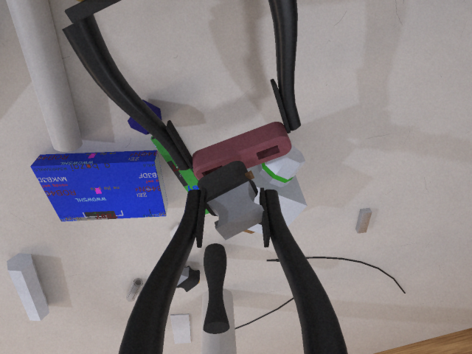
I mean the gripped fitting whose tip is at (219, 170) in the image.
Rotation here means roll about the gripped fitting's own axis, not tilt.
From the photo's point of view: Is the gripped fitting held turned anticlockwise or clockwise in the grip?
Anticlockwise
